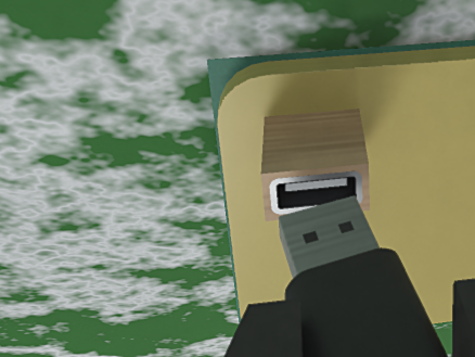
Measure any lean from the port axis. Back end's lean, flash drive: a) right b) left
a
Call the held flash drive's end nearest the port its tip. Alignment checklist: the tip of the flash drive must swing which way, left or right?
right
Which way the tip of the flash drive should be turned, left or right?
It should be turned to the right.
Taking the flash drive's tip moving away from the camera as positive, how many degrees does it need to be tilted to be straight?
5°
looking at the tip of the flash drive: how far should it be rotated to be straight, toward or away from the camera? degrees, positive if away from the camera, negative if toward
+5°
